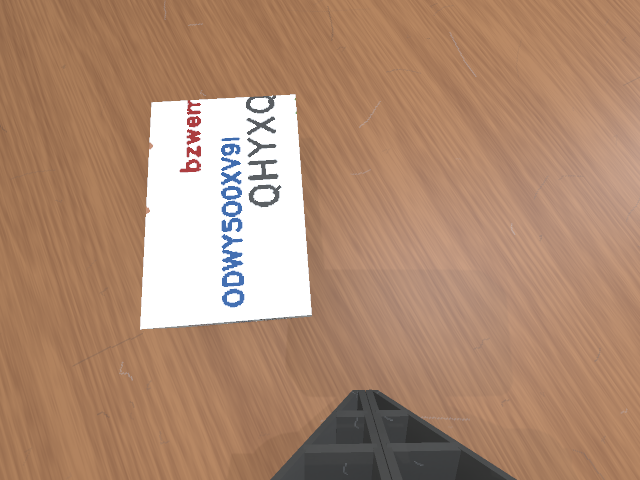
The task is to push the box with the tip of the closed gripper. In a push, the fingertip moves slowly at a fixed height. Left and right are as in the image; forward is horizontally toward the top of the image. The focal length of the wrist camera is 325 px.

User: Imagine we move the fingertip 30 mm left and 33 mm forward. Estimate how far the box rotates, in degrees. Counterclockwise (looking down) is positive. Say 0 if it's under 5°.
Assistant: 0
